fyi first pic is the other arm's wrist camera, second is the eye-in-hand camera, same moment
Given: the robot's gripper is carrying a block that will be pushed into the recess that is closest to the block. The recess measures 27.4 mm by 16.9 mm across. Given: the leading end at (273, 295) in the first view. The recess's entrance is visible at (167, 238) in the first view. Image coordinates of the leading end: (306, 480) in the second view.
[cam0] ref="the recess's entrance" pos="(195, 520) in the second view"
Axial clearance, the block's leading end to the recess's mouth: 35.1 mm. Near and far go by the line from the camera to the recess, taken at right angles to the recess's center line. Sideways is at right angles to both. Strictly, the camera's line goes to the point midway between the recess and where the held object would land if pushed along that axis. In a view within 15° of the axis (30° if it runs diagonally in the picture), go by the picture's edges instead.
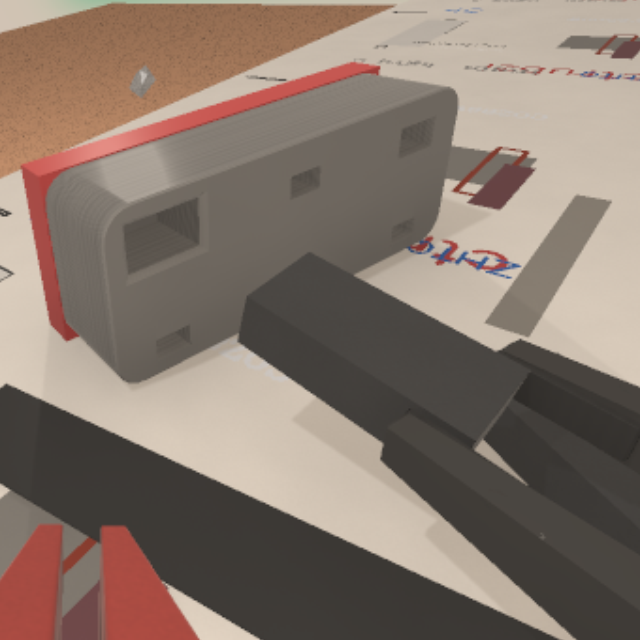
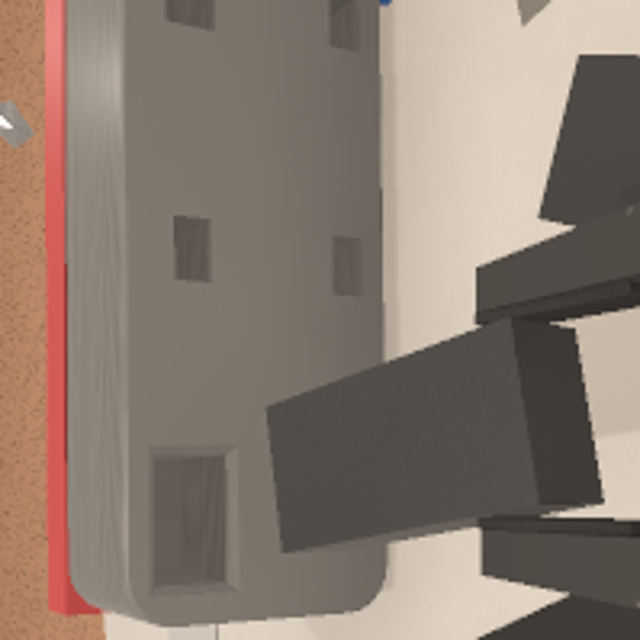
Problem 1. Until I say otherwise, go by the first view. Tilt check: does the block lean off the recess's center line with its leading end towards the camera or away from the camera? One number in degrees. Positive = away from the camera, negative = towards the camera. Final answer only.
-14
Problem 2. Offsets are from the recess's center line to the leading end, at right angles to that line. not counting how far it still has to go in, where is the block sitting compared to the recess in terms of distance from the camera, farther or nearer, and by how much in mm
farther, 9.9 mm
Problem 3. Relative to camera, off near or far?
Far
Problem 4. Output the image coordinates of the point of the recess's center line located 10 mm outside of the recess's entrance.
(188, 250)
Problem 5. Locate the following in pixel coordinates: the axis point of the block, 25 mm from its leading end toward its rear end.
(361, 349)
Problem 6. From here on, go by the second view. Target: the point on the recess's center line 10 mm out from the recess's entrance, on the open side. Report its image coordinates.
(216, 521)
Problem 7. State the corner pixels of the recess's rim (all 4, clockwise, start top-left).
(157, 454), (230, 455), (231, 582), (158, 587)
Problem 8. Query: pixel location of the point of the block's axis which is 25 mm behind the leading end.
(408, 452)
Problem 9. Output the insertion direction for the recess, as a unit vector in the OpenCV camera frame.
[-0.47, 0.03, 0.88]
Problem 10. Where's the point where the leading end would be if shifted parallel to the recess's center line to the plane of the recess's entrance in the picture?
(219, 481)
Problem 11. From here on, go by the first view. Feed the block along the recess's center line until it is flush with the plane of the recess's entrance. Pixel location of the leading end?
(189, 246)
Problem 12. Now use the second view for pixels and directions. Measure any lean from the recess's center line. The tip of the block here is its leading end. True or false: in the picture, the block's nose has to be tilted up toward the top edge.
True
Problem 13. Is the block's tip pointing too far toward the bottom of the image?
Yes
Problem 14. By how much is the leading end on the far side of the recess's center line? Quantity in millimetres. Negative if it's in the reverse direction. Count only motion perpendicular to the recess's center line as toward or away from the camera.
5.6
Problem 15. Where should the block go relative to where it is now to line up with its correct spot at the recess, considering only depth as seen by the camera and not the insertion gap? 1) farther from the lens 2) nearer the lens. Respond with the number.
2
